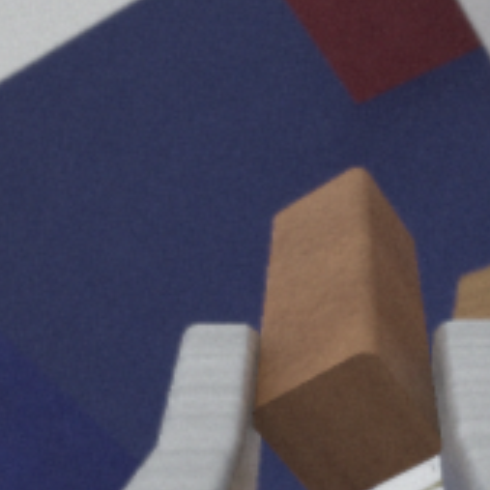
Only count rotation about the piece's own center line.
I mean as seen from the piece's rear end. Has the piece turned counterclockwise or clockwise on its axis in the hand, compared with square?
counterclockwise
